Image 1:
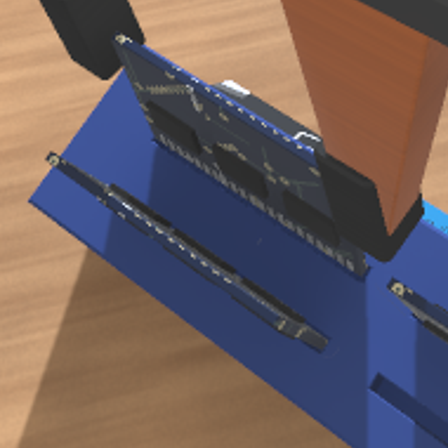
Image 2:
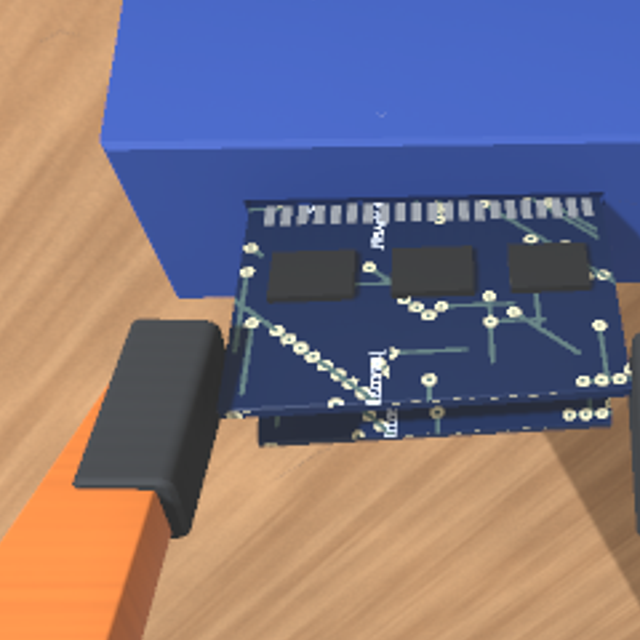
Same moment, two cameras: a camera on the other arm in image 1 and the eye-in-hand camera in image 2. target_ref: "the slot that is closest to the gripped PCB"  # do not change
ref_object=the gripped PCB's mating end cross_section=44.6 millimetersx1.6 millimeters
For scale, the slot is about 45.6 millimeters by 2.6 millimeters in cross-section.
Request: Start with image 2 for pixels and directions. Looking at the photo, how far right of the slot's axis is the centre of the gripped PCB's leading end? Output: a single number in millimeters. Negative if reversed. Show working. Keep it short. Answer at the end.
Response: Leading end at (430, 205), slot at (430, 203)
Gap along the axis ≈ 0.4 mm
Pushed straight in, it lands at (430, 202)
Its miss has a component of 0.2 px left
Scale that way ≈ 7.82 px/mm
Offset = 0.2 / 7.82 = 0.0 mm
=> 0.0

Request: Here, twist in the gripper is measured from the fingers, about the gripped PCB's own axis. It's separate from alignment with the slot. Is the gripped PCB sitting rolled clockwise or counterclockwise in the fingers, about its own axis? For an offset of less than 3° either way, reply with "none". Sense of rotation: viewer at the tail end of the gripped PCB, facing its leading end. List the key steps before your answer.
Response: Across its leading end, its midline runs from (253, 209) to (597, 200)
Square in the fingers, that would run from (253, 207) to (597, 203)
So it's rolled about 1° counterclockwise
=> none

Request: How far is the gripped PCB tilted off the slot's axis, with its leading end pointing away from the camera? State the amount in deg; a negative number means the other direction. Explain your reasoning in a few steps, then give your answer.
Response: Leading end at (430, 205)
30 mm back along its center line: (431, 379)
If it were straight, that would be at (434, 413)
The difference has a component of 27.0 px towards the camera
At about 3.9 px/mm, that's 27.0 / 3.9 = 6.9 mm
Its tail end leans asin(6.9 / 30) = 13° that way, so its leading end points away from the camera
=> 13
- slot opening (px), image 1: (256, 201)
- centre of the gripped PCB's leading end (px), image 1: (255, 200)
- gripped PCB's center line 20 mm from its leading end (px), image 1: (238, 146)
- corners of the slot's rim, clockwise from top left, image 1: (160, 128), (371, 268), (362, 283), (152, 140)
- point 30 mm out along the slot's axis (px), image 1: (199, 154)
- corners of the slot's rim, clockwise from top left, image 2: (245, 201), (604, 193), (603, 205), (249, 213)
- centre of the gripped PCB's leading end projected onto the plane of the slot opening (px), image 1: (256, 201)
